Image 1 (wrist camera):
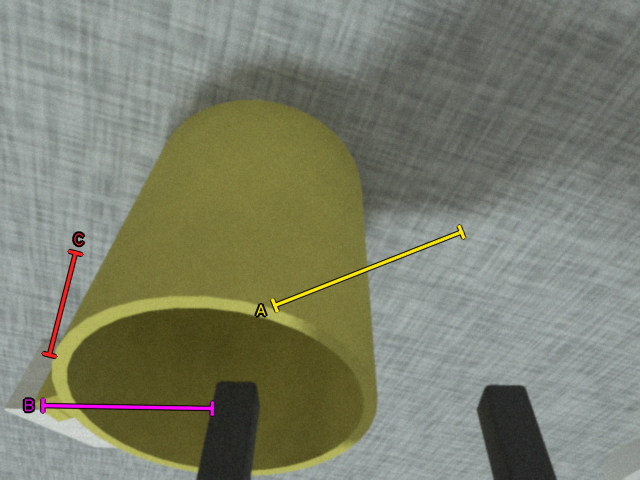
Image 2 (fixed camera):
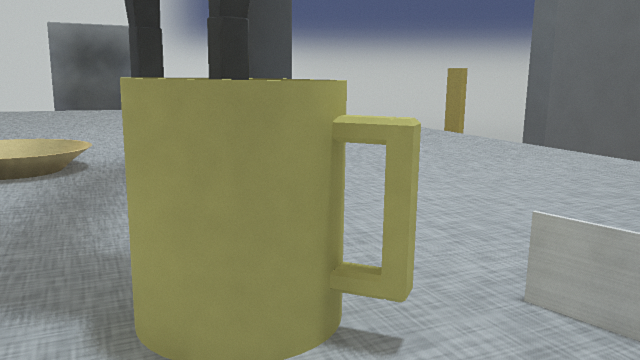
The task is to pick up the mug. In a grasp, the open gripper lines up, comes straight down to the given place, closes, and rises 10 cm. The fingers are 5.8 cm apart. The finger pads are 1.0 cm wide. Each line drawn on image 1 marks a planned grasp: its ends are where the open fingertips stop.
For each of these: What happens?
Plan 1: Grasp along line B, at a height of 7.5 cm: A finger hits the mug on the way in.
